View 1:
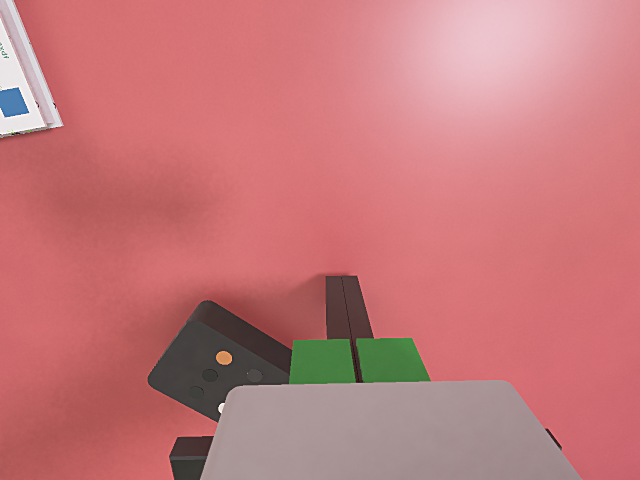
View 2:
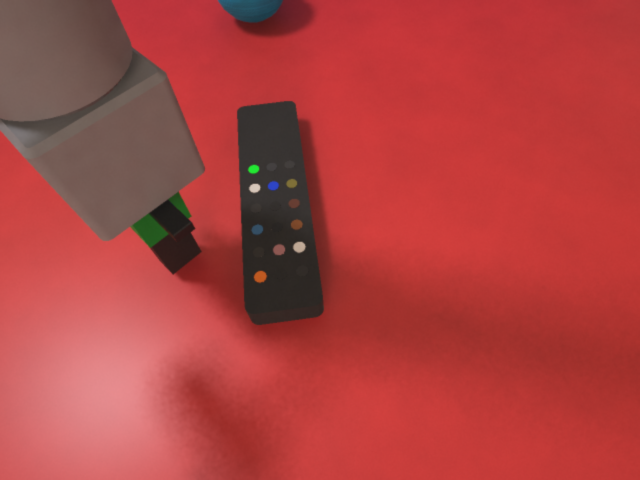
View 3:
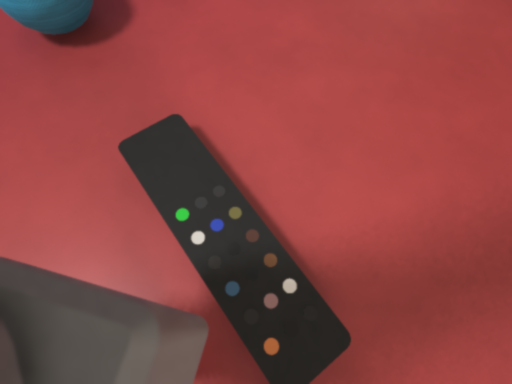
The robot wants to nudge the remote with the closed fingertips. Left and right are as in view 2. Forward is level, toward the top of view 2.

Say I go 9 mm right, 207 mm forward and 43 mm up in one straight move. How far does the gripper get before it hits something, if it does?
All the way
